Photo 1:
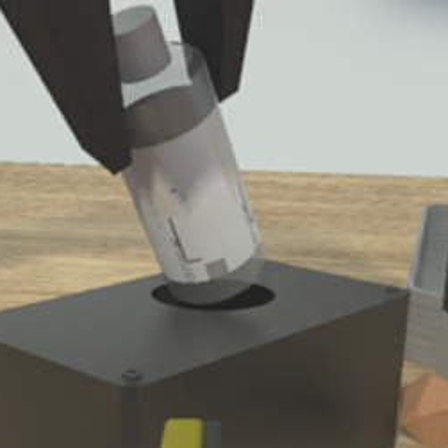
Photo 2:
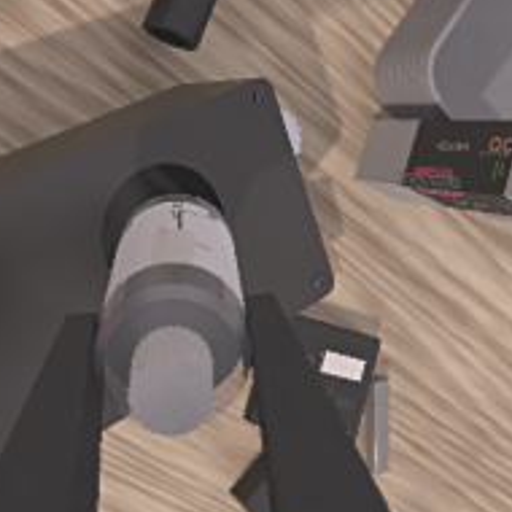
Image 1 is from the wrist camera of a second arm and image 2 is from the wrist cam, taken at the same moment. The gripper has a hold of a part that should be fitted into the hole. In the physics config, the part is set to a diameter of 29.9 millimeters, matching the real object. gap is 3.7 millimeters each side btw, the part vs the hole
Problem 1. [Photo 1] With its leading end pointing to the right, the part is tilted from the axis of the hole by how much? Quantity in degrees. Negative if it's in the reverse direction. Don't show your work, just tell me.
18
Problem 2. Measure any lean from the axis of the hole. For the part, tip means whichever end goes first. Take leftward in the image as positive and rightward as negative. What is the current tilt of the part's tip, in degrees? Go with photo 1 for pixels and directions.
-18°
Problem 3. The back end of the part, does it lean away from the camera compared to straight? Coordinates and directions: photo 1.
No
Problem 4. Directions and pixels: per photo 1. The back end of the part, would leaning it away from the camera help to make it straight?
Yes
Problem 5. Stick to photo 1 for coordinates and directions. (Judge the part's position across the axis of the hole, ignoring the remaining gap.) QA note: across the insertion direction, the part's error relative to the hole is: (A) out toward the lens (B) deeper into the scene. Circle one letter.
A
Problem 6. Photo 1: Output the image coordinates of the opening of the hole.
(213, 293)
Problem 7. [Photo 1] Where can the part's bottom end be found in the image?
(218, 275)
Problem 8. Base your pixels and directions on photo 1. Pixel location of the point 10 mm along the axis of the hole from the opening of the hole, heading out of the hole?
(213, 260)
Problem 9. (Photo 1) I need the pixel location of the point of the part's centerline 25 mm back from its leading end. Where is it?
(192, 203)
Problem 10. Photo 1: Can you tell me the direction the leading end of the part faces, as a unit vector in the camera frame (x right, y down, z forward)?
[0.29, 0.67, 0.68]
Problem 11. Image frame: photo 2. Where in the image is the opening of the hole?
(165, 231)
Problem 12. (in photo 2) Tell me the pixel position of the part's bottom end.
(176, 245)
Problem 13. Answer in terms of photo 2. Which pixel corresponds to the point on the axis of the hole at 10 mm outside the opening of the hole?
(181, 235)
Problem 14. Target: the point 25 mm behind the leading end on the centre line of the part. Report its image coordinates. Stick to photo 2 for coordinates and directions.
(175, 281)
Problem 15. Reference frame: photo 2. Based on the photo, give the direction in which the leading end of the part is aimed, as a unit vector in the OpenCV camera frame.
[-0.04, -0.17, 0.98]
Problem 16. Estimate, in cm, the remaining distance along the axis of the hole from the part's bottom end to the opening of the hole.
0.6 cm
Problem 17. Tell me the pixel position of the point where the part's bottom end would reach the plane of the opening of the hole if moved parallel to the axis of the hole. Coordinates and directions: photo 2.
(166, 242)
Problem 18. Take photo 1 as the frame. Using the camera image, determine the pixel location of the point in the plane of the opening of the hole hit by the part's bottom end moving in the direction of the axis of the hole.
(218, 296)
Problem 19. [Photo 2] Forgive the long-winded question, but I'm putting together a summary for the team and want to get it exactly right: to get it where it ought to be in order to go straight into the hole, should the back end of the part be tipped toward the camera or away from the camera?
Away
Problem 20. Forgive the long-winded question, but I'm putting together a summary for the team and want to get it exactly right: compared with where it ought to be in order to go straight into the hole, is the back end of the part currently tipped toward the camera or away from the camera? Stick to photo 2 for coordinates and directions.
Toward
